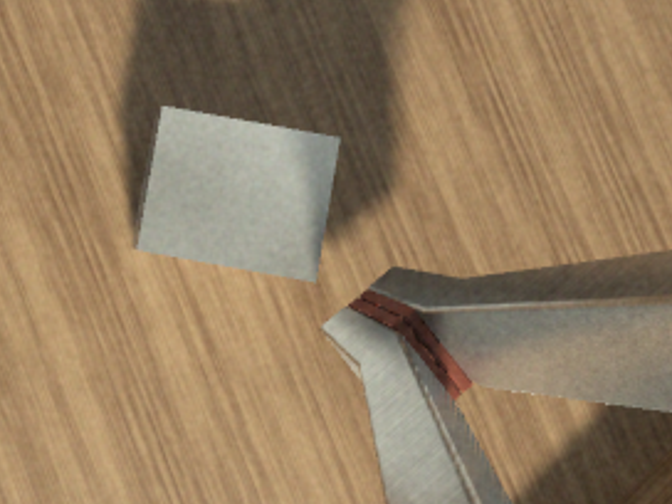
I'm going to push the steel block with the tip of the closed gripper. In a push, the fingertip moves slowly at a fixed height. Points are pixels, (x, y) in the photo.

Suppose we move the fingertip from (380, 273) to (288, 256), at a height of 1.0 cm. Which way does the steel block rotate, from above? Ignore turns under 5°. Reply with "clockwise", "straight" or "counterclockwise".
clockwise
